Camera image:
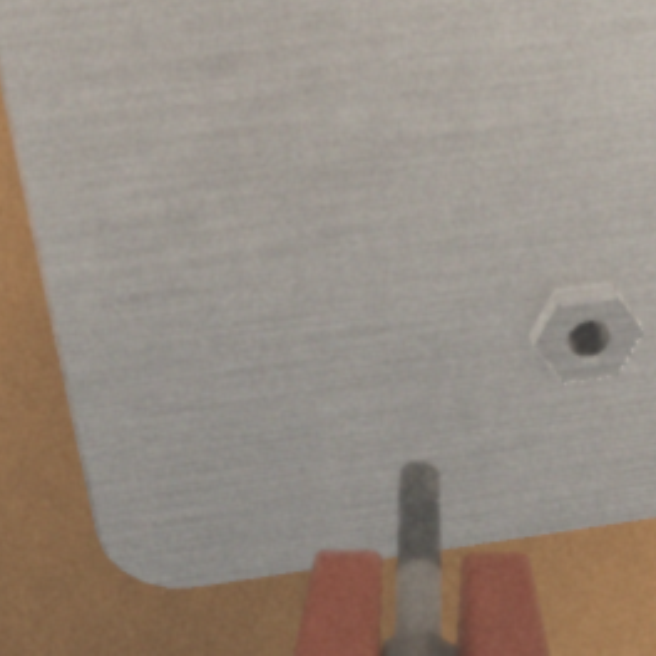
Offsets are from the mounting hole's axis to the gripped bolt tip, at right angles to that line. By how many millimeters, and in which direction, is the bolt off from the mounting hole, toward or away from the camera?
22.4 mm toward the camera

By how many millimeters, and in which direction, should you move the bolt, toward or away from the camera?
22.4 mm away from the camera

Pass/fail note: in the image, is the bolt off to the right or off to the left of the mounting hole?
Off to the left

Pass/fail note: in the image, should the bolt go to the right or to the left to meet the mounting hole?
To the right

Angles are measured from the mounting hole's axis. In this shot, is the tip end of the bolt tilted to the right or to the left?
It's tilted to the right.

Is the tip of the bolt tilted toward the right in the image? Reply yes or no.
yes

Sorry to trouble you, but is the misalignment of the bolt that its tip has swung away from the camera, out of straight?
No
